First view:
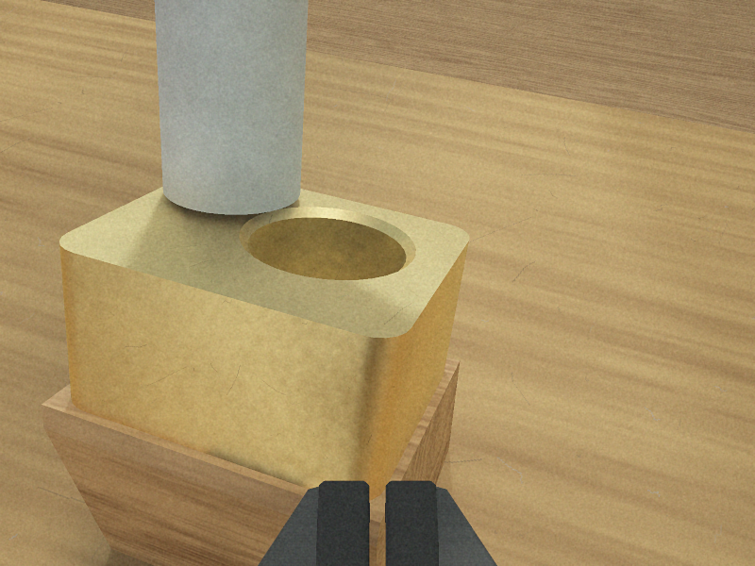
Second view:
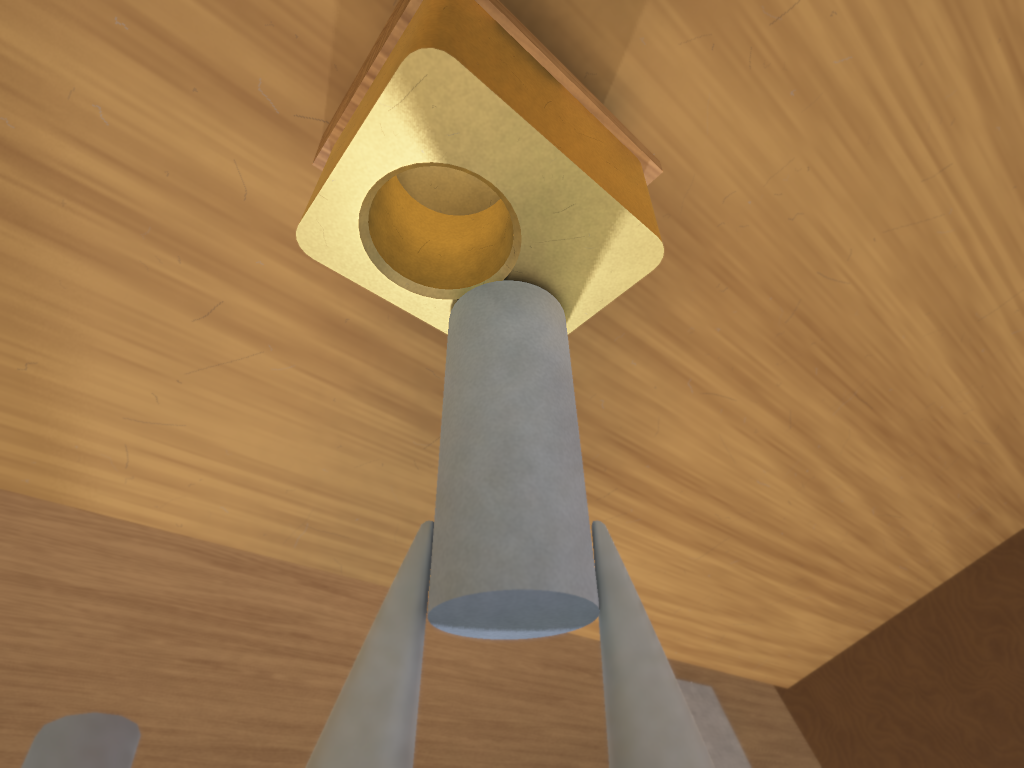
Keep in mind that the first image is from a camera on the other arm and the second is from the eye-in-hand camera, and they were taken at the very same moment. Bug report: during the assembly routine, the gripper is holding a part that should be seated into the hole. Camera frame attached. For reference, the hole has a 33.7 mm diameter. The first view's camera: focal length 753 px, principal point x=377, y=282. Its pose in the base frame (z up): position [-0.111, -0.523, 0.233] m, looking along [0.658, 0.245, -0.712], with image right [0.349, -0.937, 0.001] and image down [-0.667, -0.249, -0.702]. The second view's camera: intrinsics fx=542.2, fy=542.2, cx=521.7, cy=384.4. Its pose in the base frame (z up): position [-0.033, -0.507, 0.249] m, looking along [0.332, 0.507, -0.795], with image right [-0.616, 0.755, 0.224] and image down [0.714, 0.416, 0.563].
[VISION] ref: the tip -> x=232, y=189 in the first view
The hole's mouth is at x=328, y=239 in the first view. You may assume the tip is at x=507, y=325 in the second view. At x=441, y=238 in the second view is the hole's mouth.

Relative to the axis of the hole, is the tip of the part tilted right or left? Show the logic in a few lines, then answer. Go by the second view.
Tip at x=507, y=325
50 mm back along its center line: x=511, y=495
If it were straight, that would be at x=503, y=493
The difference has a component of 8.2 px right
At about 4.75 px/mm, that's 8.2 / 4.75 = 1.7 mm
Its rear end leans asin(1.7 / 50) = 2° that way, so its tip points left
=> Left

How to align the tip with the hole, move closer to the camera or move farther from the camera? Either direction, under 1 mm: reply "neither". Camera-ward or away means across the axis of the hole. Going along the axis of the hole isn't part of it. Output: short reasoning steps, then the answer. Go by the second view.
The second view: tip at x=507, y=325, hole at x=441, y=238
The first view: tip at x=232, y=189, hole at x=328, y=239
Let g be the gap along the axis, d the offset away from the second view's camera, and s the offset to the right in the second view
s ≈ 18.1 mm
In the second view it looks 18.7 mm out along the axis: 0.59 g + 0.8 d - 0.09 s = 18.7
In the first view it looks 9.3 mm out along the axis: 0.92 g + 0.39 d - 0.09 s = 9.3
Solving: g = 1.6 mm, d = 24.2 mm
=> Closer

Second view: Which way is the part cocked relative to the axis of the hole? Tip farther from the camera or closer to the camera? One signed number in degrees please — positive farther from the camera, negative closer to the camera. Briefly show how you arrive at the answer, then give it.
Tip at x=507, y=325
50 mm back along its center line: x=511, y=495
If it were straight, that would be at x=503, y=493
The difference has a component of 1.3 px farther from the camera
At about 2.32 px/mm, that's 1.3 / 2.32 = 0.6 mm
Its rear end leans asin(0.6 / 50) = 1° that way, so its tip points closer to the camera
=> -1
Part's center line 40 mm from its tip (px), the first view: x=232, y=7
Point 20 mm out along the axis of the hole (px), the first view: x=337, y=148
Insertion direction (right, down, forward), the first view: [-0.12, 0.89, 0.44]
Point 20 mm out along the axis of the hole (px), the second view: x=431, y=296
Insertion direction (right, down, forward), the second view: [0.00, -0.77, 0.63]
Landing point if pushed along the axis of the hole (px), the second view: x=507, y=321
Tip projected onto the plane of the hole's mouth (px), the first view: x=232, y=196

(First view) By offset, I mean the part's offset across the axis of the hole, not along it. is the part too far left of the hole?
yes
